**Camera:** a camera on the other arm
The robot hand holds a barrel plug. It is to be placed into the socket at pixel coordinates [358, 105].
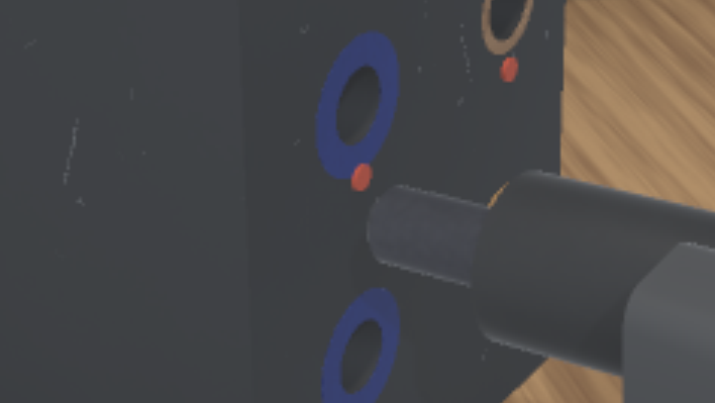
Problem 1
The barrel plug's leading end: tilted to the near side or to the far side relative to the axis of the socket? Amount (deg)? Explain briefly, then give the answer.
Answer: If it were straight, the barrel plug would be seen about 62° from end-on
It's seen about 57° from end-on
Its rear end leans 62 - 57 = 5° to the near side, so its leading end points to the far side
Answer: far side, 5°
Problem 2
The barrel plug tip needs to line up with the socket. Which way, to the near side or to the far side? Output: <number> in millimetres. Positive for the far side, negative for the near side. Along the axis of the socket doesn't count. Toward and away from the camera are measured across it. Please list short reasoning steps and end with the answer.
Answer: Leading end at (382, 221), socket at (358, 105)
Gap along the axis ≈ 6.4 mm
Pushed straight in, it lands at (305, 198)
Its miss has a component of 24.6 px to the near side
Scale that way ≈ 7.01 px/mm
Offset = 24.6 / 7.01 = 3.5 mm
Answer: 3.5
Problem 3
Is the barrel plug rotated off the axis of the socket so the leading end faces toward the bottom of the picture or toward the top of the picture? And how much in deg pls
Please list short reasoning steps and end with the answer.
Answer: Leading end at (382, 221)
10 mm back along its center line: (505, 253)
If it were straight, that would be at (509, 260)
The difference has a component of 5.8 px toward the top of the picture
At about 15.04 px/mm, that's 5.8 / 15.04 = 0.4 mm
Its rear end leans asin(0.4 / 10) = 2° that way, so its leading end points toward the bottom of the picture
Answer: down, 2°
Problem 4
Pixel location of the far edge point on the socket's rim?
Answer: (377, 112)
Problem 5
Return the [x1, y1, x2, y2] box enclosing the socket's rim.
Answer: [335, 65, 380, 145]
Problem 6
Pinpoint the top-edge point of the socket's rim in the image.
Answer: (369, 66)
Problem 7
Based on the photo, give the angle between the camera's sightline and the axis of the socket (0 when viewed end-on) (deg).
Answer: 60°
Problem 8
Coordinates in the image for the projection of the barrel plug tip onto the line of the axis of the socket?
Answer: (434, 126)
